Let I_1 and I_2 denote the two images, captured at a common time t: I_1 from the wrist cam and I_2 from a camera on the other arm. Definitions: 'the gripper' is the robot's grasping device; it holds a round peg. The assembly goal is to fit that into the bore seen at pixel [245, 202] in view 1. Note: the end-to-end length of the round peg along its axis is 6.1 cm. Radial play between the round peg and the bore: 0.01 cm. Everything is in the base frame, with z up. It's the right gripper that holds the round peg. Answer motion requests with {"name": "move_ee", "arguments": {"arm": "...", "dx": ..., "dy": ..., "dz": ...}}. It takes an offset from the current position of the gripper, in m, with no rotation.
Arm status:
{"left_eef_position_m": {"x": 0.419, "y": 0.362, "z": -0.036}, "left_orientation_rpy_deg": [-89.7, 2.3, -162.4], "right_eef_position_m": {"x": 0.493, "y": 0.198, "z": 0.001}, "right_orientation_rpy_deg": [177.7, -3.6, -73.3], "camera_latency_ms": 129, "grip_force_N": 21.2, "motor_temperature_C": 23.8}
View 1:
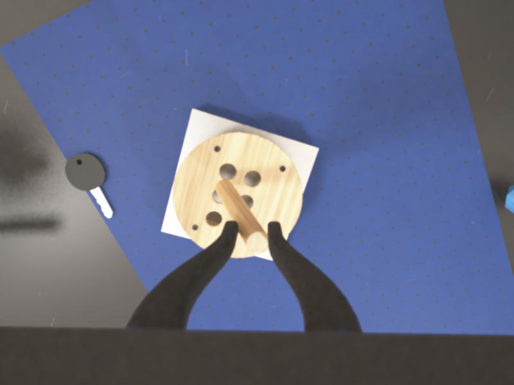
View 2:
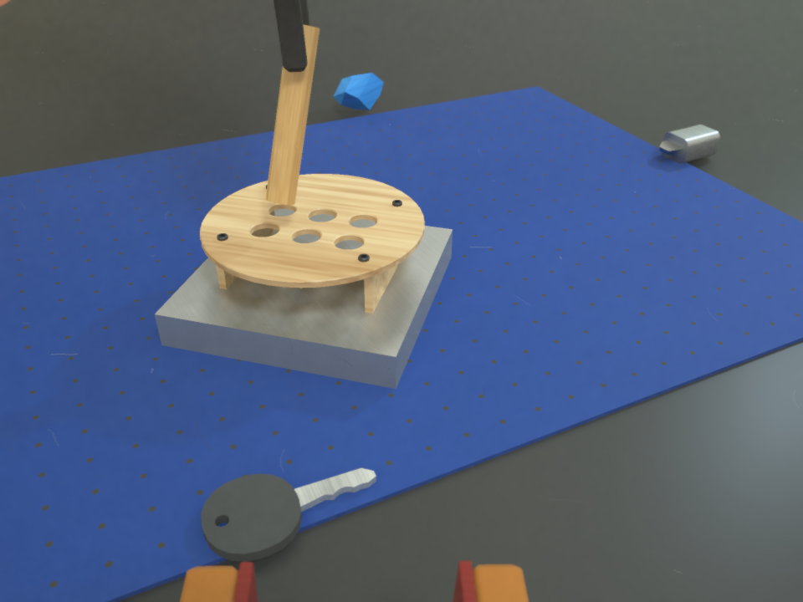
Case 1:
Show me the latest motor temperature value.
23.8 C
